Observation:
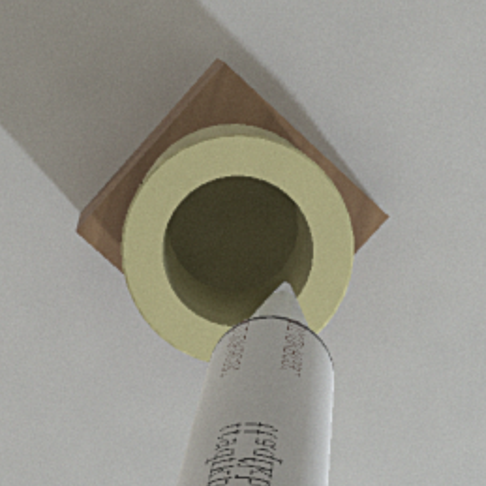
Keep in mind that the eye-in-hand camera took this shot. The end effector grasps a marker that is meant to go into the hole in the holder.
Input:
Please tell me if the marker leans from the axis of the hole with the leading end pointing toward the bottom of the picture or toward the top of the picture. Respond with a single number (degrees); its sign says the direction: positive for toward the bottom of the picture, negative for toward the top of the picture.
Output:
-11
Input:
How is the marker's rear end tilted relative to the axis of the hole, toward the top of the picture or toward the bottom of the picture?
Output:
down
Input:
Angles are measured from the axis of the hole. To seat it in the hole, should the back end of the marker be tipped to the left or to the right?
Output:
right
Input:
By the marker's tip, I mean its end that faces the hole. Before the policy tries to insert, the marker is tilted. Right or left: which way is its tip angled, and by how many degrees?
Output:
Right, 6 degrees
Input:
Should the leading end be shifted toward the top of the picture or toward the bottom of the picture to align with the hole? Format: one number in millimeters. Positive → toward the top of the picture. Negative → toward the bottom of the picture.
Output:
2
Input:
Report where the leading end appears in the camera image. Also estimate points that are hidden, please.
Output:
(285, 287)
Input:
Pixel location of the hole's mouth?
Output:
(237, 252)
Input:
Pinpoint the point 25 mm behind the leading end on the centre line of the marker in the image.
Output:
(273, 358)
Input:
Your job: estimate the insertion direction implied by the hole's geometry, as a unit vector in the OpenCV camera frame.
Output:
[-0.03, -0.23, 0.97]
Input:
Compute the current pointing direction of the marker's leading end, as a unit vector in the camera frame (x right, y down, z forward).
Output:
[0.07, -0.40, 0.91]
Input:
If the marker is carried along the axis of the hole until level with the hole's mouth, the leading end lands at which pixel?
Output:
(277, 266)
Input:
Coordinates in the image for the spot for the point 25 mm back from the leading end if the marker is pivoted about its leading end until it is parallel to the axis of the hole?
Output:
(297, 318)
